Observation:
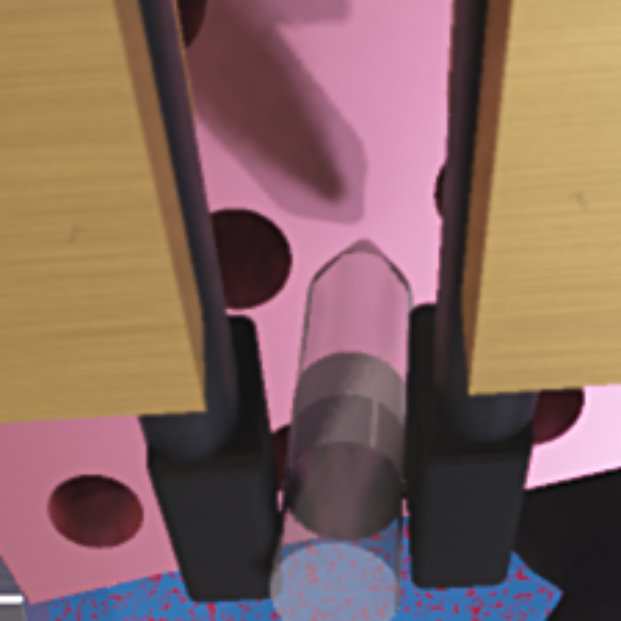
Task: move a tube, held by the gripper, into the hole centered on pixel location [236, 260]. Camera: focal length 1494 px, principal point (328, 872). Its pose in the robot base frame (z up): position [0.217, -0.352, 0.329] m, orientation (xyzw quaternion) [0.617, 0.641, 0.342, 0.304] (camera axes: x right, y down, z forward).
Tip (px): (364, 250)
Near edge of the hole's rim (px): (232, 207)
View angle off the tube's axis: 30°
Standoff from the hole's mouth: 4.4 mm
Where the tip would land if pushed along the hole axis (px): (362, 229)
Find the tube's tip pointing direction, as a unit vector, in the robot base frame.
[0.03, 0.09, -1.00]
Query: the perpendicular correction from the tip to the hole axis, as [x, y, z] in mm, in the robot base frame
[4.5, -14.8, 0.0]
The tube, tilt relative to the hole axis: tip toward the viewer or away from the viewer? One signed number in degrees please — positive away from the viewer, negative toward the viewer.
2
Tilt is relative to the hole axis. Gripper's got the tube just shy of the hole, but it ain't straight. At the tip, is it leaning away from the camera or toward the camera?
Away
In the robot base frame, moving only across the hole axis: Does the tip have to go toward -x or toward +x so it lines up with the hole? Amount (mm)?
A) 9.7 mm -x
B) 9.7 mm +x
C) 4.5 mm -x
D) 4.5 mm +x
D
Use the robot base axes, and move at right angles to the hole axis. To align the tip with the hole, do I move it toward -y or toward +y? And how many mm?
-y, 14.8 mm
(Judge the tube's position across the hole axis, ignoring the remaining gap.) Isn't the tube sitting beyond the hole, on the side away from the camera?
No
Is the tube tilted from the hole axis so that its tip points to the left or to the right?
Right
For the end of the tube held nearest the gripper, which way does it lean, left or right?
left
